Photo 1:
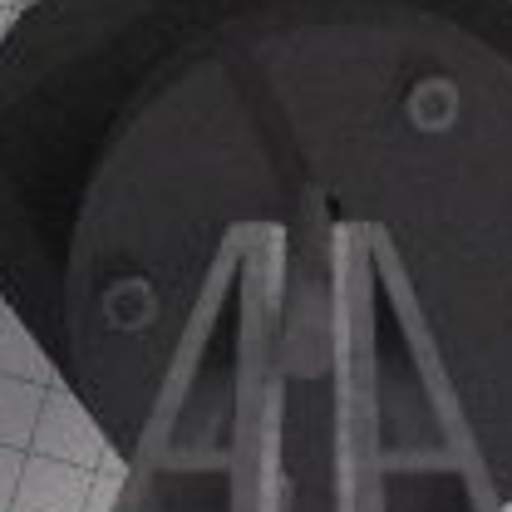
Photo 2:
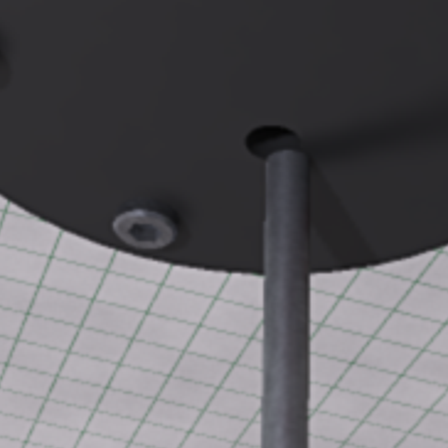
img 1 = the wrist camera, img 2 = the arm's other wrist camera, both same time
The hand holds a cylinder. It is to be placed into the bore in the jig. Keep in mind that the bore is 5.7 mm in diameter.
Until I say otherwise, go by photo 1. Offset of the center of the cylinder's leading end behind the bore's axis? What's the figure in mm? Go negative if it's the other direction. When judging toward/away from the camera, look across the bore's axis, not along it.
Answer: -2.4

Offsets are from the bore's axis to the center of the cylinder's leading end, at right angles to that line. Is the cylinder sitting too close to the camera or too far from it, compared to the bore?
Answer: Too close

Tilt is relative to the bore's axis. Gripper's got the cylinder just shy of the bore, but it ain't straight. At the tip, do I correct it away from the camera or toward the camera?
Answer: Toward

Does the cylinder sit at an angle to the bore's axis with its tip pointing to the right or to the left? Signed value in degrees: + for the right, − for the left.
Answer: 2

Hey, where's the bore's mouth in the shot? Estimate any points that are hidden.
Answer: (319,216)

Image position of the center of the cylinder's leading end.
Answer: (306,200)

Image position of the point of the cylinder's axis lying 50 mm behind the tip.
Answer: (306,305)

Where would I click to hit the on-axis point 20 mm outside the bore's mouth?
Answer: (332,276)

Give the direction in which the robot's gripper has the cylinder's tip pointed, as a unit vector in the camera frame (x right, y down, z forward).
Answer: [0.00, 0.00, 1.00]

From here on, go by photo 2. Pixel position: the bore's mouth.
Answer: (273,143)

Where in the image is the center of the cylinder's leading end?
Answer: (288,161)

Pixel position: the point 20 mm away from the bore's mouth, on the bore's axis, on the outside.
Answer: (257,313)

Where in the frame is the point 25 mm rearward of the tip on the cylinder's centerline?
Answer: (285,395)

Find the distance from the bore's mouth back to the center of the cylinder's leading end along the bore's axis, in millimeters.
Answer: 0.5 mm

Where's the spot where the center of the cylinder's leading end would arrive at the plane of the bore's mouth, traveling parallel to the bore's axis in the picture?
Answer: (288,158)

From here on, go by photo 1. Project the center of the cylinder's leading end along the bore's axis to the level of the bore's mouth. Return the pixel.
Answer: (306,199)

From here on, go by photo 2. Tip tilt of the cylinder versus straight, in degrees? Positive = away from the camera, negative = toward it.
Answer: -8°

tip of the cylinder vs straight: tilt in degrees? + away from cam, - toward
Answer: -8°
